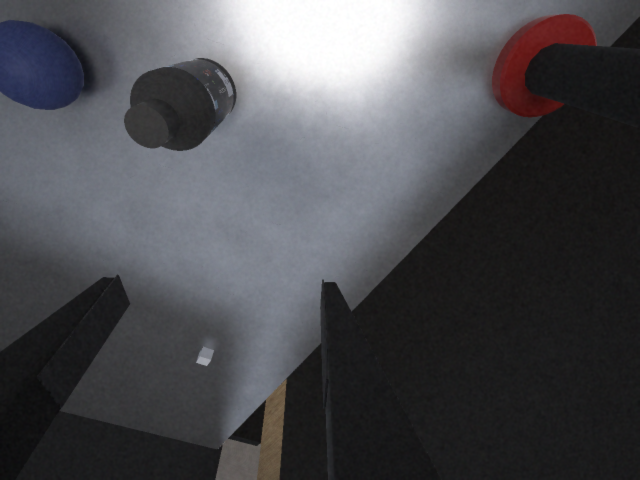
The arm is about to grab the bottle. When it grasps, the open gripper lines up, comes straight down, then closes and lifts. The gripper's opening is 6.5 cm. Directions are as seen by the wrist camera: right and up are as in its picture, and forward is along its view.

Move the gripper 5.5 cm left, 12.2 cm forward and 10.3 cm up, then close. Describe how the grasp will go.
A finger hits the bottle on the way in.

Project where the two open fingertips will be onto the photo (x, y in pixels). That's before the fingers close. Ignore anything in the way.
[152, 119] and [244, 123]
